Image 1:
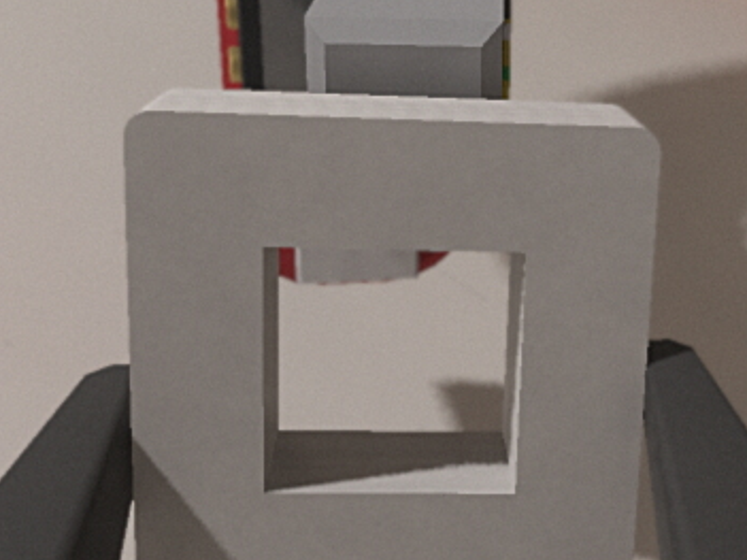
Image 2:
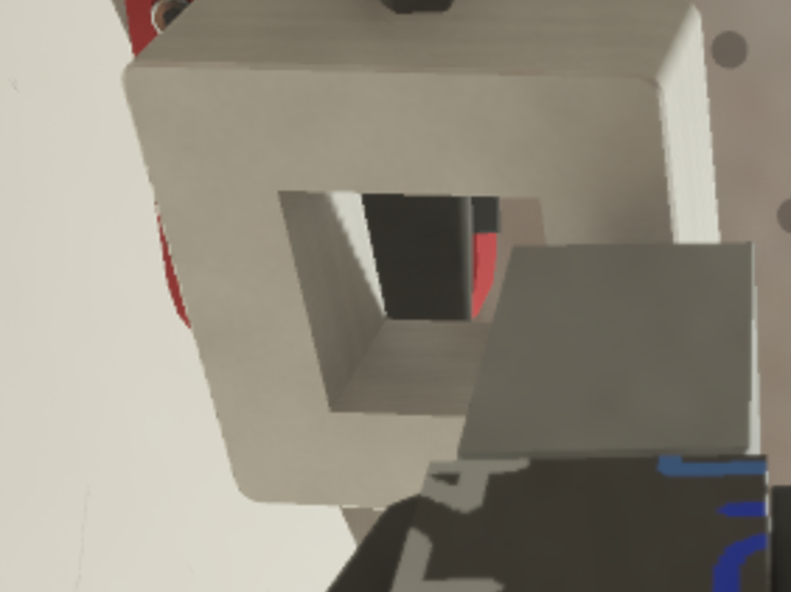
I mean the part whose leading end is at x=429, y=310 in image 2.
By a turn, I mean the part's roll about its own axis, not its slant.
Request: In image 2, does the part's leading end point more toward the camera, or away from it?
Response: toward
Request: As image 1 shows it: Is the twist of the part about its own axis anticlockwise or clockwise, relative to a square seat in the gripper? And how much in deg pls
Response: 5 degrees clockwise
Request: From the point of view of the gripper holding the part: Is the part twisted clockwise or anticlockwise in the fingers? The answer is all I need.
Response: clockwise
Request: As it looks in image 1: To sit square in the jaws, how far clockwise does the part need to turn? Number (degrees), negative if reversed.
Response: -5
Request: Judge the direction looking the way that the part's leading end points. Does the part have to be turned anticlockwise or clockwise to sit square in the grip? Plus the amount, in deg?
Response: 5 degrees anticlockwise
